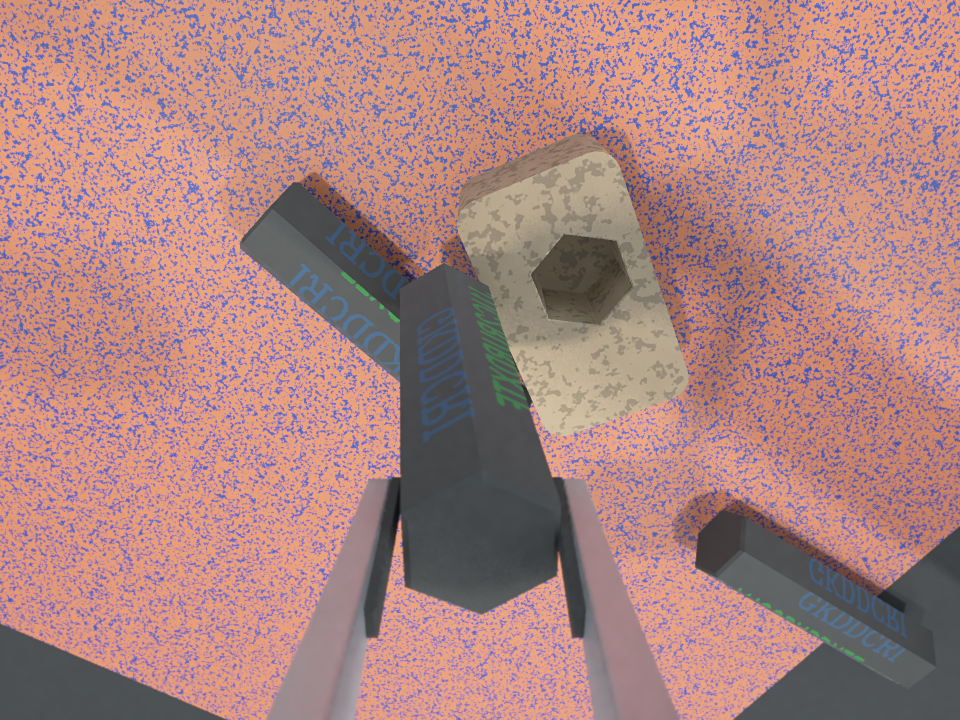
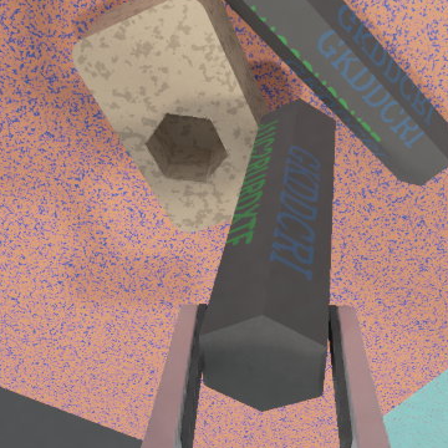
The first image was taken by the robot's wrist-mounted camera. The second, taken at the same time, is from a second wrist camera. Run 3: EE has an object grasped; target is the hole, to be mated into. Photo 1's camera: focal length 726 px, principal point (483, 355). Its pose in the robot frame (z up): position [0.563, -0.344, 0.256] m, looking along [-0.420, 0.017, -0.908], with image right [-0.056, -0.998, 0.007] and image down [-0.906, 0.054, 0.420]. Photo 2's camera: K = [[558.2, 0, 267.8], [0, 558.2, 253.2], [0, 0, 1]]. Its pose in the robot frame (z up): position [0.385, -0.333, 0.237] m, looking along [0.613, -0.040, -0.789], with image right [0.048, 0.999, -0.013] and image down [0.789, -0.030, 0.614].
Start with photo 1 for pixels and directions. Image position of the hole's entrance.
(581, 281)

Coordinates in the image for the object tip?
(444, 309)

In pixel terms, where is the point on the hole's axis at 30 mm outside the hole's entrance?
(595, 316)

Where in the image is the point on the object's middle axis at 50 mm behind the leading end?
(455, 380)

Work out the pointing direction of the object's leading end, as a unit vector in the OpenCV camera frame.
[-0.10, -0.42, 0.90]

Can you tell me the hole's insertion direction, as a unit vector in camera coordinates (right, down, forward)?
[-0.01, -0.42, 0.91]

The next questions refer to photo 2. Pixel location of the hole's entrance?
(186, 150)

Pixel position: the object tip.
(298, 136)

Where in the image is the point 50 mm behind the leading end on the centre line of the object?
(287, 208)

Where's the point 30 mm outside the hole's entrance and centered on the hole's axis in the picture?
(176, 189)

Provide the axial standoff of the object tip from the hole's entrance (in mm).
3.7 mm

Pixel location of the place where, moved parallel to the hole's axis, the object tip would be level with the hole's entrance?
(297, 132)

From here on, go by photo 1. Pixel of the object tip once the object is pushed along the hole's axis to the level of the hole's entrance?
(445, 305)

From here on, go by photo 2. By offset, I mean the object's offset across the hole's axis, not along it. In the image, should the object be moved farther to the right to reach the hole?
No

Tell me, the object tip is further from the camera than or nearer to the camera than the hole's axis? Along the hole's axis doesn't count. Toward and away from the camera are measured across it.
nearer

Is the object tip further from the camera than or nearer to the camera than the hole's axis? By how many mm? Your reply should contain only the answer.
nearer, 13.5 mm

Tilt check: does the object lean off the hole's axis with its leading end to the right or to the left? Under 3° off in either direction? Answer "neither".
right

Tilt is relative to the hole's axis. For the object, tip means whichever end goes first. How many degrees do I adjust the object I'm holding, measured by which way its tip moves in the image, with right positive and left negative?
-6°

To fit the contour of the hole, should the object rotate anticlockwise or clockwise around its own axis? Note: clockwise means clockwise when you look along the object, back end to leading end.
anticlockwise

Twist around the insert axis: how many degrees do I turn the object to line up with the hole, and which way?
23°, counterclockwise

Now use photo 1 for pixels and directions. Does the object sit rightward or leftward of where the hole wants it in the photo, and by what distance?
Leftward, 44.3 mm
